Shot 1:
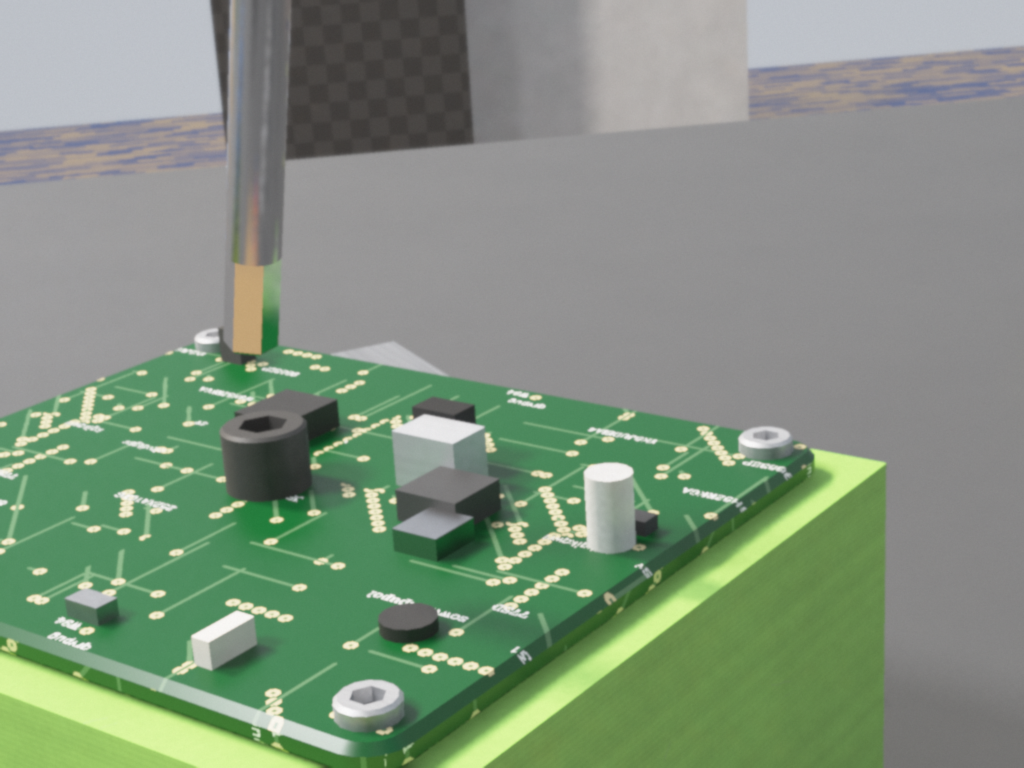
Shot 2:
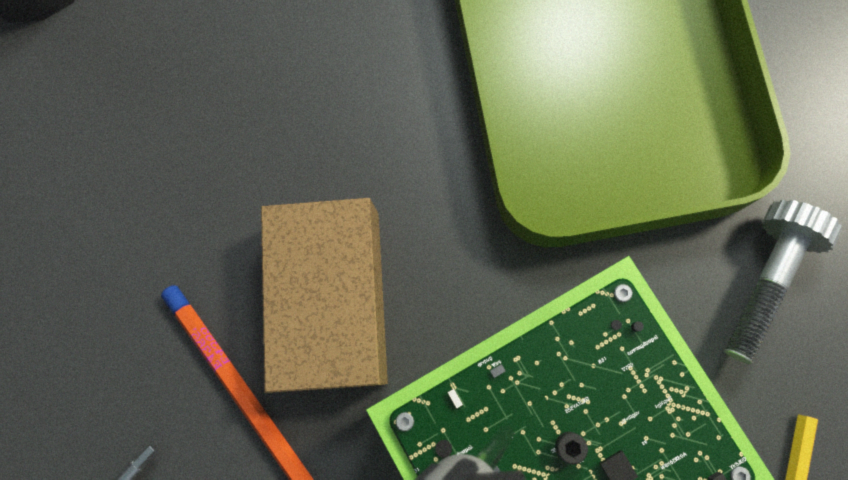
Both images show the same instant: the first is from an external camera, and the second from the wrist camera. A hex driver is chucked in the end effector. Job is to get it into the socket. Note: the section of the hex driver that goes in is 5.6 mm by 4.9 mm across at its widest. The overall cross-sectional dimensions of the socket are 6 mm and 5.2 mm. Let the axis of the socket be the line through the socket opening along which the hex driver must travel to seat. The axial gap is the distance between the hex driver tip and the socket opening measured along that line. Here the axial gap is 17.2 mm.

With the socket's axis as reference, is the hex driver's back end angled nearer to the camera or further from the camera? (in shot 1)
Nearer
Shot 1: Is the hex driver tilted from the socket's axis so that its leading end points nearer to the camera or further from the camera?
Further
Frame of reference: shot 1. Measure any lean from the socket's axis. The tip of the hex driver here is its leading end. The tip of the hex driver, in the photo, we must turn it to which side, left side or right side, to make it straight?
right
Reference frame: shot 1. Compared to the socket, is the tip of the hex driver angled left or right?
Left.
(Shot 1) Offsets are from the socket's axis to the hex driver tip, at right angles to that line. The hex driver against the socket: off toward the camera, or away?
toward the camera
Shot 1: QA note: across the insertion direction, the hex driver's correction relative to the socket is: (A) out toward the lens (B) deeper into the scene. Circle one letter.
B
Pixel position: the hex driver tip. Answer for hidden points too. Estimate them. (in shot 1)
(250, 345)
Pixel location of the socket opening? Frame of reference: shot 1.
(262, 424)
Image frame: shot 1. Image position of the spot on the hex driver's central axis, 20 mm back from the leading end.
(256, 159)
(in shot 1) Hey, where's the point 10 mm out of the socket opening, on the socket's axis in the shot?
(253, 343)
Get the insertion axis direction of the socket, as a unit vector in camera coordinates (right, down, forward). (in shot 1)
[0.06, 0.94, 0.33]
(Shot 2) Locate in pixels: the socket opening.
(573, 448)
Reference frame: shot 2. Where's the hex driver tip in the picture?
(506, 433)
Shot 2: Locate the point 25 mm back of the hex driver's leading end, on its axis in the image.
(495, 448)
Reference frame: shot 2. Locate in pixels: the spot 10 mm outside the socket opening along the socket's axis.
(577, 452)
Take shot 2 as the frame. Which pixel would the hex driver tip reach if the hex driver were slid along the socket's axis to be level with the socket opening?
(503, 429)
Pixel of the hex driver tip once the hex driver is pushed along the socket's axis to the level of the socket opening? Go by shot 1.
(268, 501)
